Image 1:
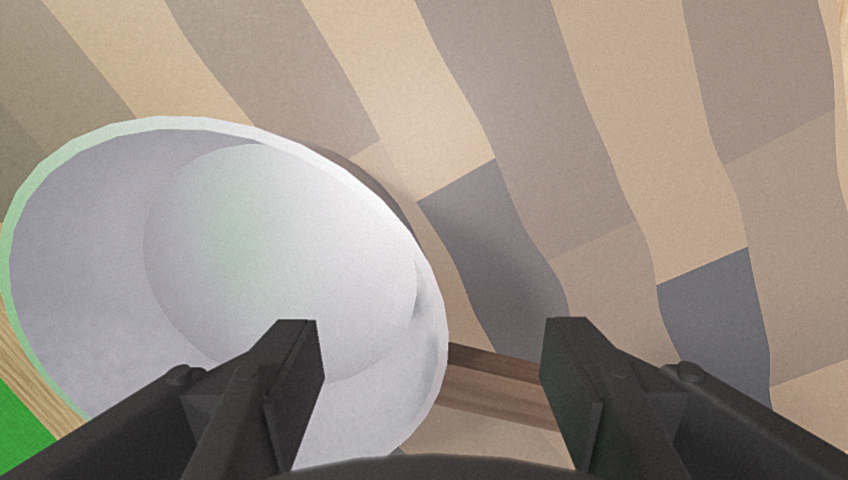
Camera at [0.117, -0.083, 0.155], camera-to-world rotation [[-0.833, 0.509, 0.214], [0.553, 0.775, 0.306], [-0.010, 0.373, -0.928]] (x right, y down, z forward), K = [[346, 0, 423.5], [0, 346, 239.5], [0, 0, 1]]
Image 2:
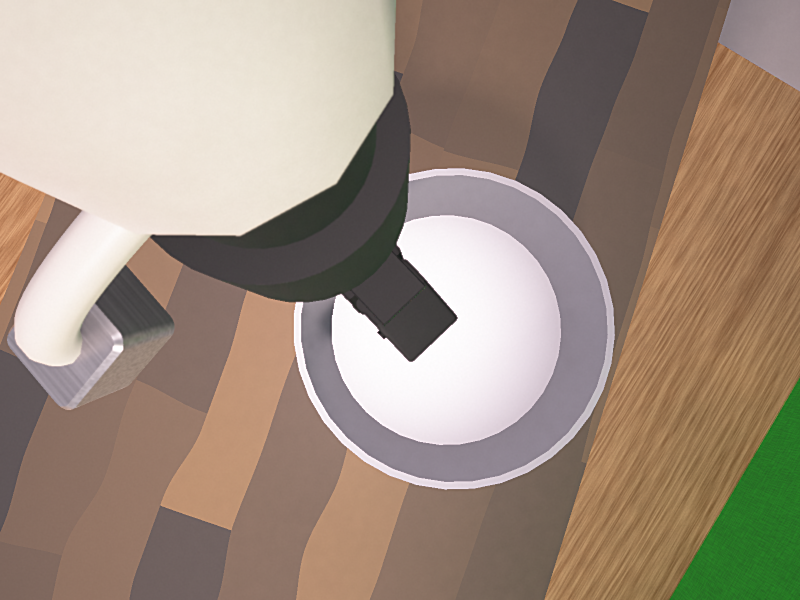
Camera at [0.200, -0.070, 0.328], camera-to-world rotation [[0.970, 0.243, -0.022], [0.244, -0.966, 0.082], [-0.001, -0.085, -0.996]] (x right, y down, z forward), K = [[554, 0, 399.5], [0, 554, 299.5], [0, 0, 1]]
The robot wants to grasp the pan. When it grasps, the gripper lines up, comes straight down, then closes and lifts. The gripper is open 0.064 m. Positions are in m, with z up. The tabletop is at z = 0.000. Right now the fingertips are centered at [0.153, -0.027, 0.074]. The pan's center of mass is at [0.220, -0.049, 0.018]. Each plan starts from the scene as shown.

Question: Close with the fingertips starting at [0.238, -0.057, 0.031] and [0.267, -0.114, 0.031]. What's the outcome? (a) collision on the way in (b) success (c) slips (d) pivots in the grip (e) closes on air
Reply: a

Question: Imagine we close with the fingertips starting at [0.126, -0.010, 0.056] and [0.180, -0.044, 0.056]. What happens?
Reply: The fingers miss it, and close on air.

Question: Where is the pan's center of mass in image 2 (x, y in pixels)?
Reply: [443, 318]
